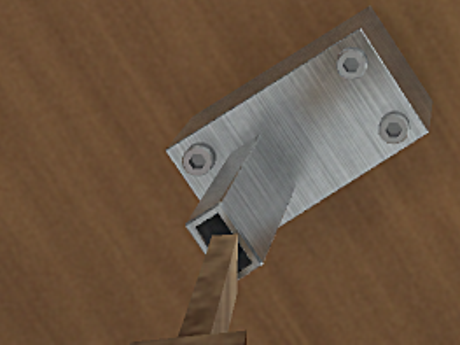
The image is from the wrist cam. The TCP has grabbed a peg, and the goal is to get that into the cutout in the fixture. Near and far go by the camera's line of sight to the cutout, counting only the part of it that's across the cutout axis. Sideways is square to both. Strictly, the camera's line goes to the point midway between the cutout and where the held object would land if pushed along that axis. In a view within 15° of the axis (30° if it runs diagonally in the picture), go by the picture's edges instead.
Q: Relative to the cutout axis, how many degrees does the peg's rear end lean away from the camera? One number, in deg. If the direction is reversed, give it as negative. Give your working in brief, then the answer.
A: Leading end at x=224, y=264
20 mm back along its center line: x=208, y=319
If it were straight, that would be at x=190, y=332
The difference has a component of 17.5 px closer to the camera
At about 6.09 px/mm, that's 17.5 / 6.09 = 2.9 mm
Its rear end leans asin(2.9 / 20) = 8° that way, so its leading end points farther from the camera
Answer: -8

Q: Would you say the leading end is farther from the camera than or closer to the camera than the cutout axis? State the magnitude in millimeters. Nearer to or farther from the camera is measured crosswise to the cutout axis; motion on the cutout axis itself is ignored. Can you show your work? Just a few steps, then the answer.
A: Leading end at x=224, y=264, cutout at x=223, y=245
Gap along the axis ≈ 0.9 mm
Pushed straight in, it lands at x=225, y=261
Its miss has a component of 13.8 px farther from the camera
Scale that way ≈ 5.34 px/mm
Offset = 13.8 / 5.34 = 2.6 mm
Answer: Farther, 2.6 mm

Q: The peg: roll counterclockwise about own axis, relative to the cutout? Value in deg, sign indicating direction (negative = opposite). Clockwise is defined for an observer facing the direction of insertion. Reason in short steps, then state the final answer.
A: Across its leading end, its midline runs from x=214, y=265 to x=235, y=263
Matched to the cutout, that would run from x=215, y=270 to x=233, y=258
So it's rolled about 33° clockwise
Answer: -33

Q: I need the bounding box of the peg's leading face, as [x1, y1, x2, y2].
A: [213, 235, 235, 293]

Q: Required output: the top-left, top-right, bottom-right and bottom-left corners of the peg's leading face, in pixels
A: x=214, y=237, x=235, y=235, x=234, y=291, x=213, y=293

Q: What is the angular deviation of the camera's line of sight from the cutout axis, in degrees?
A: 31°
